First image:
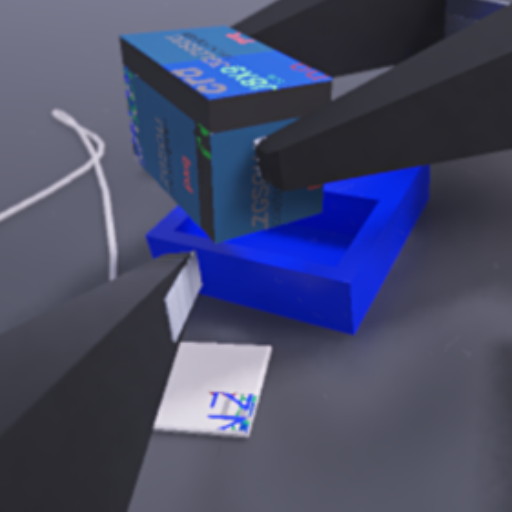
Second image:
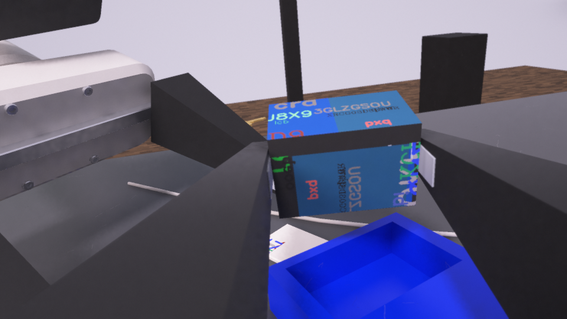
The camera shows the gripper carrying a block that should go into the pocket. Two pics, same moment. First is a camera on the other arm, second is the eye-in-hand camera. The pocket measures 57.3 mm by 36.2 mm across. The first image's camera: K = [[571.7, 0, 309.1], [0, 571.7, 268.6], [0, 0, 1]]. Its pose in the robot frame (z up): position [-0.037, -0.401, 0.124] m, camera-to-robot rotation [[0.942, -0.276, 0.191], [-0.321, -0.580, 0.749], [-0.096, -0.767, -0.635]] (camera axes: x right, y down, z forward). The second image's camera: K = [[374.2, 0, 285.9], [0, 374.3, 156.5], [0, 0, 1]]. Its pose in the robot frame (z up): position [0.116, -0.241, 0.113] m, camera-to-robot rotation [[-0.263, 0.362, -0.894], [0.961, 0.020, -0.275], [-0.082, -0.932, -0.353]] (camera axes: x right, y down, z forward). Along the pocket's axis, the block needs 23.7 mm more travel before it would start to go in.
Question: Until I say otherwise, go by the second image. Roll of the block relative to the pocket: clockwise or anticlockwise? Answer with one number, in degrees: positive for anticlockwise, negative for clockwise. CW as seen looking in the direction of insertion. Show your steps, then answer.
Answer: Across its bottom, its midline runs from (279, 195) to (403, 182)
Matched to the pocket, that would run from (288, 214) to (387, 166)
So it's rolled about 30° clockwise
=> -30
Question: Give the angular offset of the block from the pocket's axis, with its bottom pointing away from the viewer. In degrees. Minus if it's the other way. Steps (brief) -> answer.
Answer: Bottom at (341, 189)
30 mm back along its center line: (338, 123)
If it were straight, that would be at (338, 118)
The difference has a component of 3.7 px toward the viewer
At about 0.73 px/mm, that's 3.7 / 0.73 = 5.1 mm
Its rear end leans asin(5.1 / 30) = 10° that way, so its bottom points away from the viewer
=> 10
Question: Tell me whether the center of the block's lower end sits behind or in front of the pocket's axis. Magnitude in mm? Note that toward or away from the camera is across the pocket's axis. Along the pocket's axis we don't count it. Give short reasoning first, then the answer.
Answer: The second image: bottom at (341, 189), pocket at (372, 264)
The first image: bottom at (222, 184), pocket at (277, 215)
Let g be the gap along the axis, d the offset away from the second image's camera, and s the offset to the right in the second image
s ≈ -11.8 mm
In the second image it looks 29.3 mm out along the axis: 0.8 g + 0.6 d + 0.03 s = 29.3
In the first image it looks -13.4 mm across the axis (right is positive): -0.96 d - 0.3 s = -13.4
Solving: g = 23.8 mm, d = 17.6 mm
=> 17.6 mm behind
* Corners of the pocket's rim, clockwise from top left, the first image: (173, 230), (231, 174), (380, 200), (336, 267)
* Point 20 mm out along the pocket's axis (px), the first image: (268, 160)
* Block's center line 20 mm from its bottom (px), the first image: (220, 114)
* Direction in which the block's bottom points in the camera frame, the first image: [-0.06, 0.81, 0.58]
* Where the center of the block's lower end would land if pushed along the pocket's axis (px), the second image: (342, 238)
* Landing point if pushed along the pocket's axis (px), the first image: (237, 252)
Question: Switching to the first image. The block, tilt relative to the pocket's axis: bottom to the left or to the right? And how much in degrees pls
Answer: 10° left
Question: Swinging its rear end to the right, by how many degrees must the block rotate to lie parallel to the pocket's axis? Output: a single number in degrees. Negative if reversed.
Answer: -10
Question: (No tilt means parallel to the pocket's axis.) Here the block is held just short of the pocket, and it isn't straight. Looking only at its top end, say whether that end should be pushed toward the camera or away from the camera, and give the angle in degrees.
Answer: Toward the camera, 2°
